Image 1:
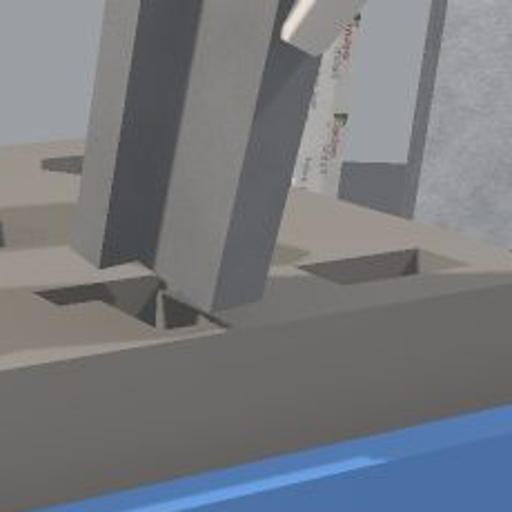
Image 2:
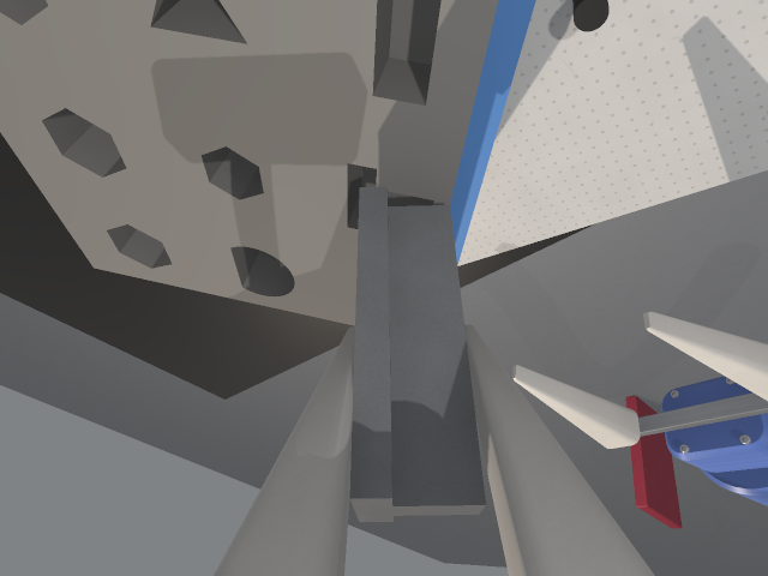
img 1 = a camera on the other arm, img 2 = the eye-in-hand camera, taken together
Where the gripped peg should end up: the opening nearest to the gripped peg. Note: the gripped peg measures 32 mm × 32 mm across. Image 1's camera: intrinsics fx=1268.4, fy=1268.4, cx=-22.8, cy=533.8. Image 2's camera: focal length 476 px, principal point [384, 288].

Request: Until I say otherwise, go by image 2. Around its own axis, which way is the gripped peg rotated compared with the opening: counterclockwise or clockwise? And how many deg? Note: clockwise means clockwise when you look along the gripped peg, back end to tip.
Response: 5° counterclockwise
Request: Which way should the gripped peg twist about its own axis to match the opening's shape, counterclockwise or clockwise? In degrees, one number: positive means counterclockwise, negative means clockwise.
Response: -5
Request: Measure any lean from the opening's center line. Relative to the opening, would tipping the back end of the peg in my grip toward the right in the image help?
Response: No
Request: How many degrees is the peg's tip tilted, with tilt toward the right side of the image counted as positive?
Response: -13°
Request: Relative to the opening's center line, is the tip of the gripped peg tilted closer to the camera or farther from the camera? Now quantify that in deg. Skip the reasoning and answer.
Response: 0°
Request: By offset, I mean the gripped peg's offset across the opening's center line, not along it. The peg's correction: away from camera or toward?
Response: Away from the camera.
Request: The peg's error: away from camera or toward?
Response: Toward the camera.
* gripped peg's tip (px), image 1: [183, 269]
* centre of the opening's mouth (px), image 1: [143, 302]
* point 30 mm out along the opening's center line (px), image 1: [153, 151]
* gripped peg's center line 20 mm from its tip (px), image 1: [202, 173]
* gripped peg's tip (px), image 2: [405, 218]
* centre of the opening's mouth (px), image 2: [389, 205]
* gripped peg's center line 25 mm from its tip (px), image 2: [407, 272]
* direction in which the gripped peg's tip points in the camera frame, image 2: [-0.01, -0.82, 0.57]
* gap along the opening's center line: 8 mm
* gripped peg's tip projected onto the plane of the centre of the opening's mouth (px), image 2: [409, 203]
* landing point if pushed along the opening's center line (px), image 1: [180, 310]
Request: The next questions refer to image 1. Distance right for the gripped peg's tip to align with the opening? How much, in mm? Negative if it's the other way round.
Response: -7
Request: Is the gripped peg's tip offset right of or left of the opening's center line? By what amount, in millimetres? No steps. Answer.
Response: 7 mm right
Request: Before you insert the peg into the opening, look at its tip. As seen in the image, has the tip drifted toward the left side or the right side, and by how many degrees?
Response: The left side, 6 degrees
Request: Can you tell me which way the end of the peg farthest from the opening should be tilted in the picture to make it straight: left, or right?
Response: Left
